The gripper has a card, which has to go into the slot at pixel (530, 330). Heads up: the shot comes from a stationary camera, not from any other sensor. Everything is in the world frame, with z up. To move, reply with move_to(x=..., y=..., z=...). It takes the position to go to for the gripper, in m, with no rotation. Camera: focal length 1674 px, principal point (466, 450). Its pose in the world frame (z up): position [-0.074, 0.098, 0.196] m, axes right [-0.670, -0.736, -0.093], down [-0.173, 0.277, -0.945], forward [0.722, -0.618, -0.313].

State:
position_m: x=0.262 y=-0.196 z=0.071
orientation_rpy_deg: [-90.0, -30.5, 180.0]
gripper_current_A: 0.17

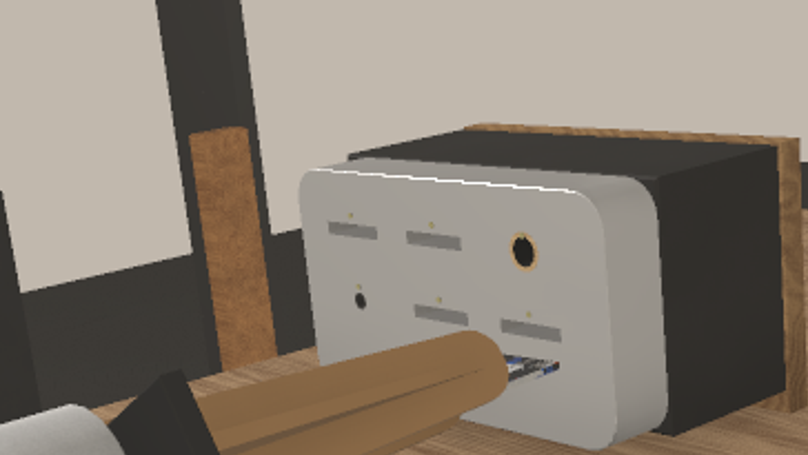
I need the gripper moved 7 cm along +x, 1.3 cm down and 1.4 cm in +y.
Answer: move_to(x=0.332, y=-0.182, z=0.058)
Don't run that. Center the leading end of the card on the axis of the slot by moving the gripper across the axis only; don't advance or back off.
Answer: move_to(x=0.286, y=-0.196, z=0.071)
